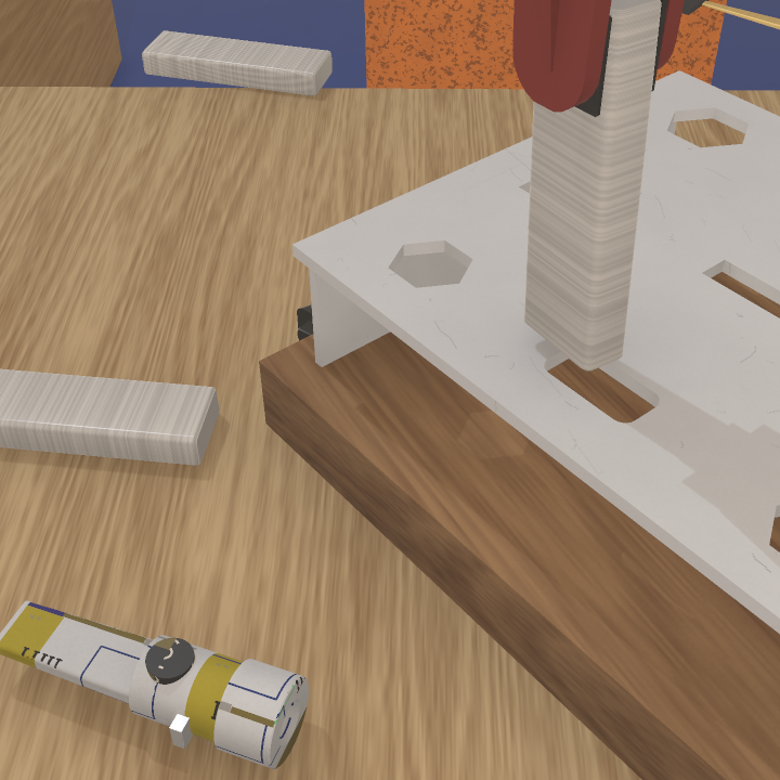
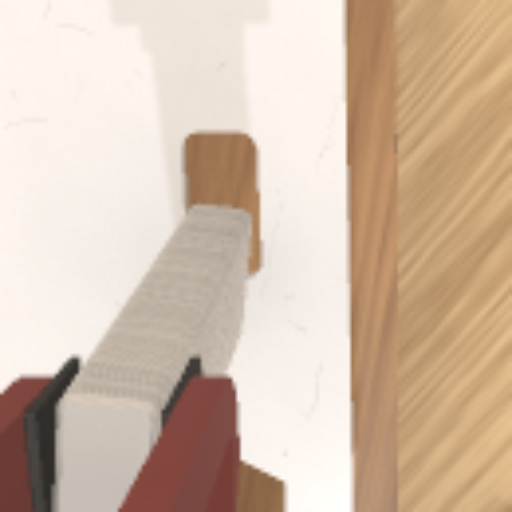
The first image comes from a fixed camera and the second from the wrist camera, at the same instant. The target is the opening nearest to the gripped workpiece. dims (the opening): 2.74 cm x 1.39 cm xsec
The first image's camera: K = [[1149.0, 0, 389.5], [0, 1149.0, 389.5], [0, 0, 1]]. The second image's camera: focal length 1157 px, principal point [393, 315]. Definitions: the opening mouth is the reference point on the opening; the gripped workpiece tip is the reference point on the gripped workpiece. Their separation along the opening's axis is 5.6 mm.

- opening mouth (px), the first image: [600, 382]
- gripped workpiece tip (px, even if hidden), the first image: [572, 339]
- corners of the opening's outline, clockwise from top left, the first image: [537, 365], [579, 341], [666, 400], [624, 427]
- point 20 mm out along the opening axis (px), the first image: [611, 314]
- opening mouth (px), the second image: [221, 207]
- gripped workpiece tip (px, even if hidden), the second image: [216, 271]
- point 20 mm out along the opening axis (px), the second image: [204, 231]
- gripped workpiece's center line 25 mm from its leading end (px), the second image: [192, 320]
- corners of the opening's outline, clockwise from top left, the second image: [179, 132], [256, 132], [262, 279], [188, 279]
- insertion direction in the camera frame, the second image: [0.00, -0.29, 0.96]
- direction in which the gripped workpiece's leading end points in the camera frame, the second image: [0.01, -0.35, 0.94]
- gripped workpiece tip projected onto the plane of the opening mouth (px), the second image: [220, 263]
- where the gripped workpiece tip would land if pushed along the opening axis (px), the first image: [569, 358]
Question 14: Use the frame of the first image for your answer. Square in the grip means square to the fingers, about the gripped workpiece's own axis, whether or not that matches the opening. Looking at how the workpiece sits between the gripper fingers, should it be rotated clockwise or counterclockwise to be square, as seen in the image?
Counterclockwise
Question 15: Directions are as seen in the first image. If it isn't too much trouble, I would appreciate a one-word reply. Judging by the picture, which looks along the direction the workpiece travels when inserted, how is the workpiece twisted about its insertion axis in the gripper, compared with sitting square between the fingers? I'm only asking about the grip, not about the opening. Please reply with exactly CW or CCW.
CW
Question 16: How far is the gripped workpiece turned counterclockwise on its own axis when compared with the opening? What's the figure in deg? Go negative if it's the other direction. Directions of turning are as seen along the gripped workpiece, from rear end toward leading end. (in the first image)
-8
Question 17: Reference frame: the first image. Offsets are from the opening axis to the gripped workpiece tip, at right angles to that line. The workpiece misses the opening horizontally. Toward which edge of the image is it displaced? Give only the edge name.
left
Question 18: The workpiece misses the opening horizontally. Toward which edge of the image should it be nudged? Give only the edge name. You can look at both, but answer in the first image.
right
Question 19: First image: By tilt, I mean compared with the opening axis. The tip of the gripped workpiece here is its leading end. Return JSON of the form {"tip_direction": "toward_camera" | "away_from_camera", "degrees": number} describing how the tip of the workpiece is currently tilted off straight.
{"tip_direction": "toward_camera", "degrees": 3}
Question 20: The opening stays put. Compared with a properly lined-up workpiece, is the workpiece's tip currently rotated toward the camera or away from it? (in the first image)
The tip is rotated 3° toward the camera.
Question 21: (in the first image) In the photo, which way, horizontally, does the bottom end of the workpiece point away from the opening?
Right
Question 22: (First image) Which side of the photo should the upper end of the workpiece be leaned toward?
The right.
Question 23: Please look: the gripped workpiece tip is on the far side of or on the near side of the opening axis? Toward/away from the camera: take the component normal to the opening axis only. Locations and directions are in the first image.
far side
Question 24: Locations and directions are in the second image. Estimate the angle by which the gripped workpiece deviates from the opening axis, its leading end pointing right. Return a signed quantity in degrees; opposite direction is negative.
1
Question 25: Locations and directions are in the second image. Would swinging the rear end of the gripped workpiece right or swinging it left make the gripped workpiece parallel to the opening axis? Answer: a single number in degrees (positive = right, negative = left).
1
